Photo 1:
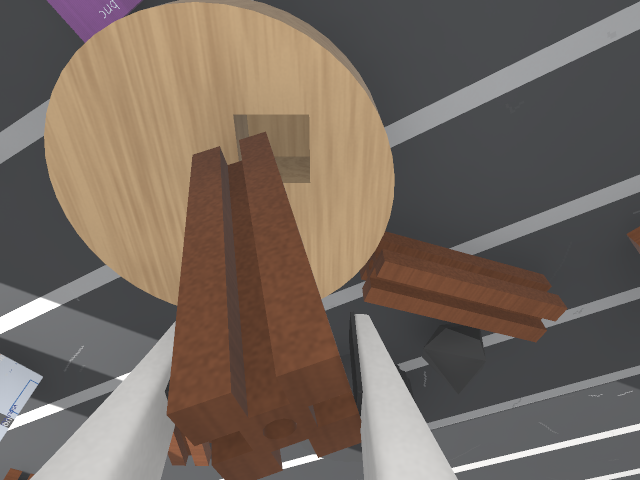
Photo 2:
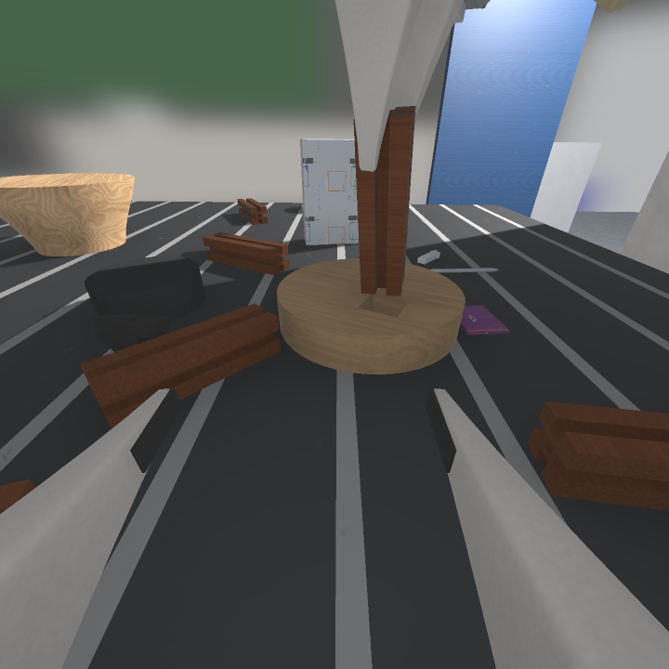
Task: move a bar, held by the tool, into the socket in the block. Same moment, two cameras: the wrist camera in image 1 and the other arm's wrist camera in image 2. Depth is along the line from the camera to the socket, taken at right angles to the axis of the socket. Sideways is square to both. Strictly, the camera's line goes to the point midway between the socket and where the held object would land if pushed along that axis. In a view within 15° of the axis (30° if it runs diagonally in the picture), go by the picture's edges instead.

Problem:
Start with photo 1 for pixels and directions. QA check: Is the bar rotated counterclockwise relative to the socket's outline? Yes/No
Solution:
Yes
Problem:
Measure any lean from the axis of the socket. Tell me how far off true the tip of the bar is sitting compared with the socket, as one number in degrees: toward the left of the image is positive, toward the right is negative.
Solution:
11.7°
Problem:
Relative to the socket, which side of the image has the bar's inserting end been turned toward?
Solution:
Left
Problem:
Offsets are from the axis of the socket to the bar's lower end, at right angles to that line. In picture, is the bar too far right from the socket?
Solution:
No
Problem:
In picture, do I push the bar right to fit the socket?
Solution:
Yes
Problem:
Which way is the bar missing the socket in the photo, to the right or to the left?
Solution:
It's missing it to the left.
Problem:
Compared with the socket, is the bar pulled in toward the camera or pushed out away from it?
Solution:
Pushed out
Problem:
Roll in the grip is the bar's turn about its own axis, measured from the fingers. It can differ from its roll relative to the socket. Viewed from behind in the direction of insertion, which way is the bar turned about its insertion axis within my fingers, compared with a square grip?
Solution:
Anticlockwise
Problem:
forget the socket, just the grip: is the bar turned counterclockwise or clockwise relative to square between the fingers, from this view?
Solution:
counterclockwise
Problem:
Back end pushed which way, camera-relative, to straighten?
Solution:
Away from the camera.
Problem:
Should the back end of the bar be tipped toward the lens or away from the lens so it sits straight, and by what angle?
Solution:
Away from the lens, 4.9°
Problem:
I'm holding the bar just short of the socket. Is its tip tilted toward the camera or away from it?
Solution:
Away from the camera.
